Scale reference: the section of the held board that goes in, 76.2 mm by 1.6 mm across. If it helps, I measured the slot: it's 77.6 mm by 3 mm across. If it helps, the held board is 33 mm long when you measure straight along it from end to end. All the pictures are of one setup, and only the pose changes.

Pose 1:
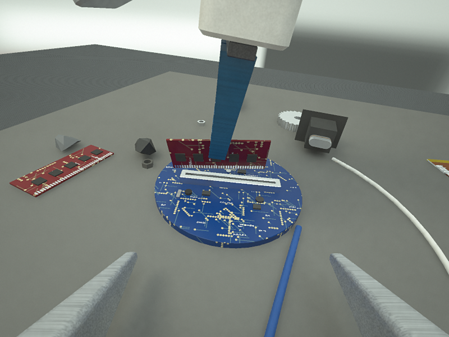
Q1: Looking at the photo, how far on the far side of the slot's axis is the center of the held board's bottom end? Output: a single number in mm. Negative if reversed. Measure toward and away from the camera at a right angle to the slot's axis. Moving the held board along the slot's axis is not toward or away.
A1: 1.0
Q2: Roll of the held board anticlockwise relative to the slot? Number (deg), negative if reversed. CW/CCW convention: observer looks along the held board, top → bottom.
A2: 4
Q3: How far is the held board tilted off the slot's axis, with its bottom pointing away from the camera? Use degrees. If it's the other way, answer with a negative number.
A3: 18
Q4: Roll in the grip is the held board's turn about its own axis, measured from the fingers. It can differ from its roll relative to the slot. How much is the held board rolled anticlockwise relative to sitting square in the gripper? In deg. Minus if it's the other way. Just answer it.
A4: -1
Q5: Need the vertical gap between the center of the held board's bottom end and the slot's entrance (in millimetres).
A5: 8.5

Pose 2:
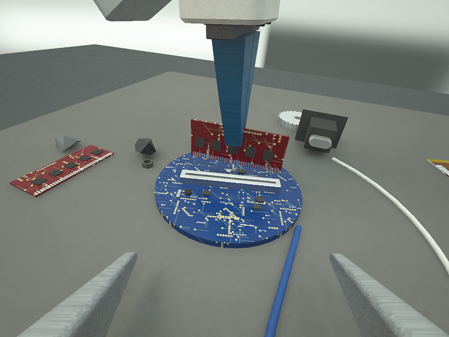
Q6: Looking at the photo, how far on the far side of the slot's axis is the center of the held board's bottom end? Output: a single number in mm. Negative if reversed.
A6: 3.1
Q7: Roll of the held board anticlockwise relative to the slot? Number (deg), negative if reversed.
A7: -11
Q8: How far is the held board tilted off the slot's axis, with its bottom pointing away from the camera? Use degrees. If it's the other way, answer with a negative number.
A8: 0
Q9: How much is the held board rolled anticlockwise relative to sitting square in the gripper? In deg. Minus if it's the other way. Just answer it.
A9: 0
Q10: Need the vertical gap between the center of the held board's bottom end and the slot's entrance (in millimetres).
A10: 12.9

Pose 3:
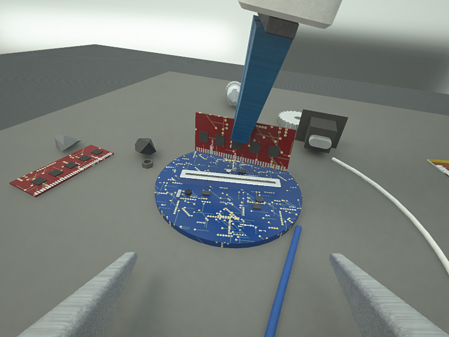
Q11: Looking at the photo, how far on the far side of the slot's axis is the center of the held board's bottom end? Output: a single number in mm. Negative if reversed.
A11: -3.5
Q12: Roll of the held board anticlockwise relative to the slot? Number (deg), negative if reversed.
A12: -18
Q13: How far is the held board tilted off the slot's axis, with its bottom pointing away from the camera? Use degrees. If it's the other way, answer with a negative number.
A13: -6
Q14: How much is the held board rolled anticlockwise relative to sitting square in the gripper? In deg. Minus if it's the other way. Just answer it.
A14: -17
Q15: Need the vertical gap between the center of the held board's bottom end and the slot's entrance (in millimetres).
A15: 20.2

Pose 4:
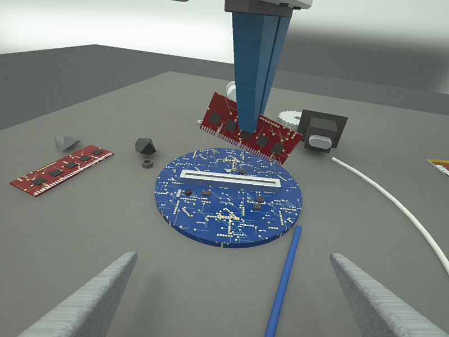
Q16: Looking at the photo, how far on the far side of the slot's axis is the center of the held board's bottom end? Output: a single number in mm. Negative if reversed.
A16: 12.0
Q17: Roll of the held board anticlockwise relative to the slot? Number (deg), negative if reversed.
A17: -4
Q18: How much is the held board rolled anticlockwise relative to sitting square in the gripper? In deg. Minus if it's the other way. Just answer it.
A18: 17
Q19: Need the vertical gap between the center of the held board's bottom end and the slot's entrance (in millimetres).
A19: 23.5

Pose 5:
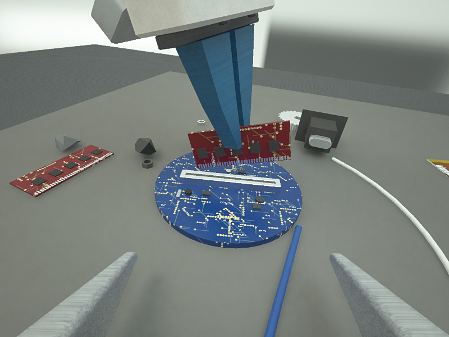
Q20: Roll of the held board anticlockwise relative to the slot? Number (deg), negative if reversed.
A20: -2
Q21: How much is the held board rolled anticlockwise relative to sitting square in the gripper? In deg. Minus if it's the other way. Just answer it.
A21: 25
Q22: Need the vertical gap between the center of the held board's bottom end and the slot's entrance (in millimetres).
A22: 15.4

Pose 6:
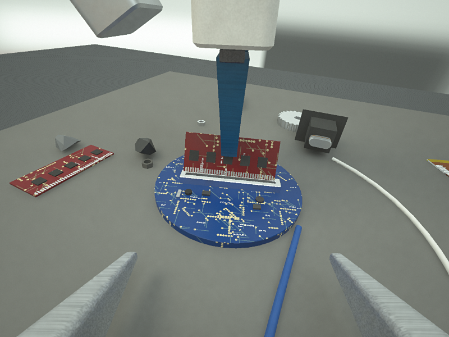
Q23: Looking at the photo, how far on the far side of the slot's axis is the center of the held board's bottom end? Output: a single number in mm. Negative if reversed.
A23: -2.7
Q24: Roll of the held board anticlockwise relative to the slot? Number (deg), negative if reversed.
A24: 0
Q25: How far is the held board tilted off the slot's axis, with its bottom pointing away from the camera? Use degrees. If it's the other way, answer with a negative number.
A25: -21
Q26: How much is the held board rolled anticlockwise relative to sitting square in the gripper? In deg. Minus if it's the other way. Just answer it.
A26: 0
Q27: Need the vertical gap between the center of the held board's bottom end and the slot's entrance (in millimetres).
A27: 4.0

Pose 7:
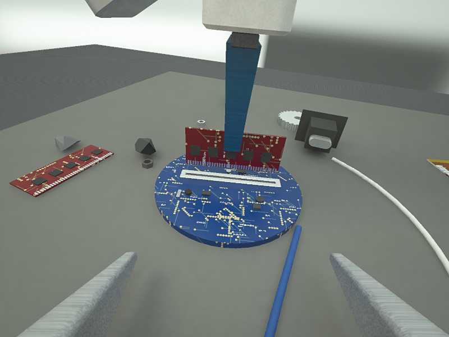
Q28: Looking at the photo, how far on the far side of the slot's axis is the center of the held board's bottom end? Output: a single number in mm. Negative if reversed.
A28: 0.0
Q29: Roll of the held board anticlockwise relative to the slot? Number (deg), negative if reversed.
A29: 0
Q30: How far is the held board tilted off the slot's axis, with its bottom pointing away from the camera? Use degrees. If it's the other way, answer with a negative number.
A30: 0
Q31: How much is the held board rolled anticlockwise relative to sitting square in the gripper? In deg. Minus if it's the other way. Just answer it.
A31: 0
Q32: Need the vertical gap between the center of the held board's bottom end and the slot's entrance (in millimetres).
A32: 10.1

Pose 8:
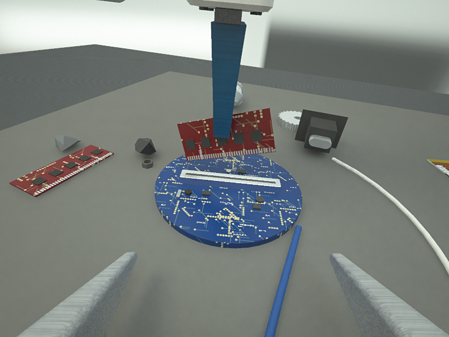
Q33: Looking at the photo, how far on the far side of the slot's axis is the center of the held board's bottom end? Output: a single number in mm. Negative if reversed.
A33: 1.4
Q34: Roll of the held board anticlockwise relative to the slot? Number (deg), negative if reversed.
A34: -14
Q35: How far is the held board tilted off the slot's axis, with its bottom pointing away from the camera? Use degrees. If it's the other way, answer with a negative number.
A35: -14
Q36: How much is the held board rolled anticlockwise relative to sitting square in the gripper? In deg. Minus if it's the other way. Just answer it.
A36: -12
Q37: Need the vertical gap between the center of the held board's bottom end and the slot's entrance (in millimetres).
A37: 19.9
